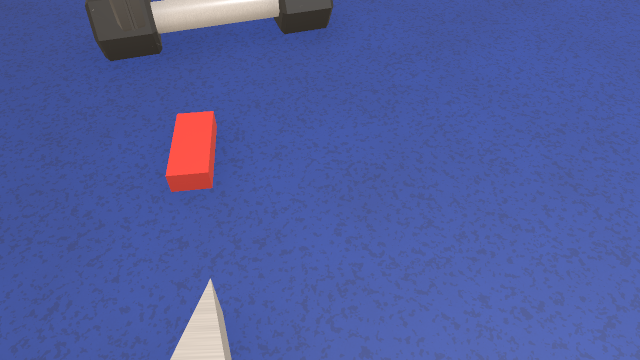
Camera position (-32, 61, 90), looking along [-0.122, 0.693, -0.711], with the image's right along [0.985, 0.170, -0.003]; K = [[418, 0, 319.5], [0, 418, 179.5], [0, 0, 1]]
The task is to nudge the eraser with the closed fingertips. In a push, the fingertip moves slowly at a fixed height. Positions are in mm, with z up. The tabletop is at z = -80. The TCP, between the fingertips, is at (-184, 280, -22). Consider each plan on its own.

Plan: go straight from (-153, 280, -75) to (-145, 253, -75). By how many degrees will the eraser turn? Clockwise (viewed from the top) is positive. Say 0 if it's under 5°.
0

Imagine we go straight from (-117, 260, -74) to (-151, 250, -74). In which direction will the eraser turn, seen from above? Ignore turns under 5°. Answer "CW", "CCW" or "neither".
CCW

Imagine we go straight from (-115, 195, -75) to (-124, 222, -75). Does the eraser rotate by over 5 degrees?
Yes.

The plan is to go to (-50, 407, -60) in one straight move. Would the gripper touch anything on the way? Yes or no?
No

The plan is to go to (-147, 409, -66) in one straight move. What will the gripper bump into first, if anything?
The dumbbell

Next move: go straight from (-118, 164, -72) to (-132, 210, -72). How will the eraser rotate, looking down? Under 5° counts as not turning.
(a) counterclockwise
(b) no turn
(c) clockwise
b

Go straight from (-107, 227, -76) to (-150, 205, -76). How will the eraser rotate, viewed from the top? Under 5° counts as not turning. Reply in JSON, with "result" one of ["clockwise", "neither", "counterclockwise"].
{"result": "clockwise"}

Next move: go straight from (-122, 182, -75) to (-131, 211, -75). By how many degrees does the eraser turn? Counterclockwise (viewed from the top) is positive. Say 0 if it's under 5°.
0

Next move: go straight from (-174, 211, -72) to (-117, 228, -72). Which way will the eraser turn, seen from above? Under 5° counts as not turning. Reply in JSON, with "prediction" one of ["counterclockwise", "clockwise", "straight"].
{"prediction": "counterclockwise"}

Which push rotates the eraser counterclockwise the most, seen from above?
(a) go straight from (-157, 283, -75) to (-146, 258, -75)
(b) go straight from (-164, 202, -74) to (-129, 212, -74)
(b)
